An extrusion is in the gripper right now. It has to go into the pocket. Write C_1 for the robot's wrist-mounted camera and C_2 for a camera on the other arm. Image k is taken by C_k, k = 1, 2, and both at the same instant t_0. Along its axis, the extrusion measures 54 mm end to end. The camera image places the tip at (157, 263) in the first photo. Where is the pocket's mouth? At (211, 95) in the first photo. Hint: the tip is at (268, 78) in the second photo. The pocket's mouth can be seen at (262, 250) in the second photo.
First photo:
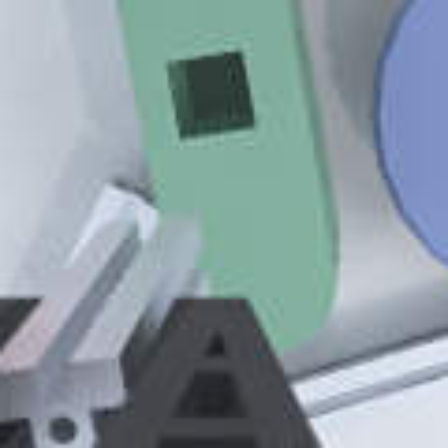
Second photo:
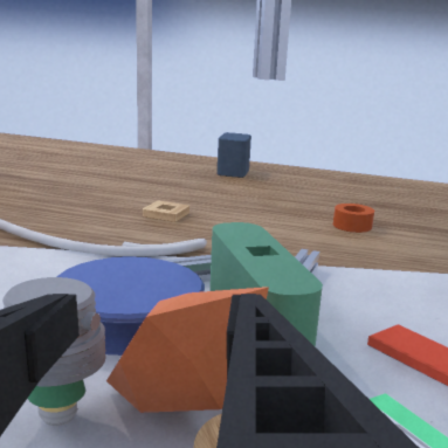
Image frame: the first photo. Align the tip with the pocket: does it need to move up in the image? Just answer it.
Yes
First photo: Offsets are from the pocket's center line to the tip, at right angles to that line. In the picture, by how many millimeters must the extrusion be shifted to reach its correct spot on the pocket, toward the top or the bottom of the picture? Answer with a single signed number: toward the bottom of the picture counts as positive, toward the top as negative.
-9.4 mm
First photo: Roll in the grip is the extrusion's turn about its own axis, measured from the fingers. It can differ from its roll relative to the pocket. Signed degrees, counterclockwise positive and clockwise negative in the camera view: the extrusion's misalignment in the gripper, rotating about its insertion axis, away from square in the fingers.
7.8°
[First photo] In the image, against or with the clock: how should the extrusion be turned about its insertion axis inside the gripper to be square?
with the clock
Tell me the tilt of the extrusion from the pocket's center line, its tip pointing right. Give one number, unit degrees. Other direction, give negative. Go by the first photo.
0.0
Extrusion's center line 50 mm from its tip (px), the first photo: (73, 411)
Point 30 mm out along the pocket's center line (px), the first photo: (188, 124)
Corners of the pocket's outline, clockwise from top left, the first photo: (165, 62), (242, 49), (256, 127), (180, 140)
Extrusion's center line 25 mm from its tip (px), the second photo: (273, 7)
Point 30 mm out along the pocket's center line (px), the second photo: (267, 179)
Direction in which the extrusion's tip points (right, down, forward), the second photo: [-0.07, 0.91, 0.40]
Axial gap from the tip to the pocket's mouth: 67.1 mm
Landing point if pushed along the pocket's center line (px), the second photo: (257, 243)
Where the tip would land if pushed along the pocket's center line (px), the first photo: (216, 160)
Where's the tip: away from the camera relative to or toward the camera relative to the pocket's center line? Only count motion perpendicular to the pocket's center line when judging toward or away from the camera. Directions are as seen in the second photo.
Away
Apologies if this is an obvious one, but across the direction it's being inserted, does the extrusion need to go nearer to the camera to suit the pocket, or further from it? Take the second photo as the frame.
nearer
